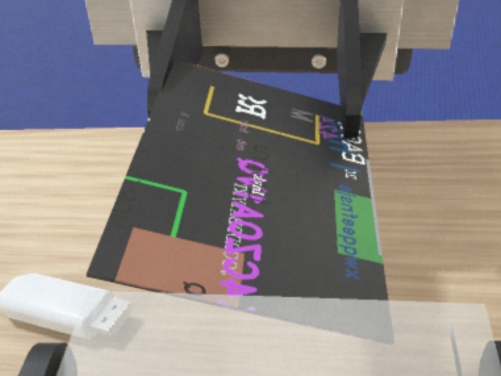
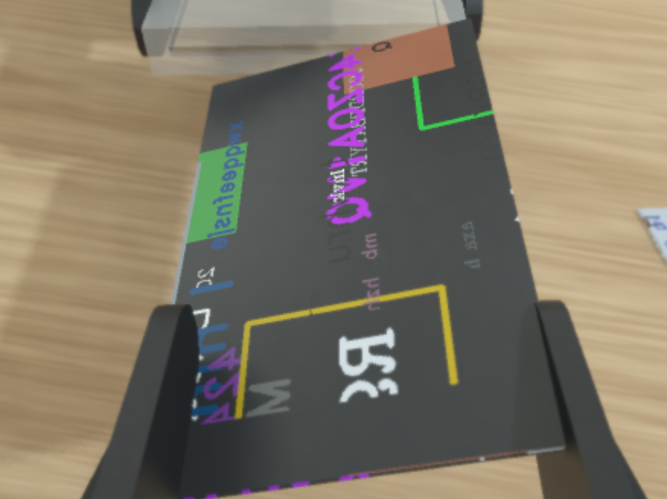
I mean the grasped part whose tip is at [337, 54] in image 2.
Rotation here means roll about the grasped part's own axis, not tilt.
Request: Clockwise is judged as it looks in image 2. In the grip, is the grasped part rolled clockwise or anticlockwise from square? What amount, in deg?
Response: 16 deg anticlockwise

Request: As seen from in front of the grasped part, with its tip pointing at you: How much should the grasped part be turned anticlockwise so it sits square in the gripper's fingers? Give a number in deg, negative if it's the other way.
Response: +16
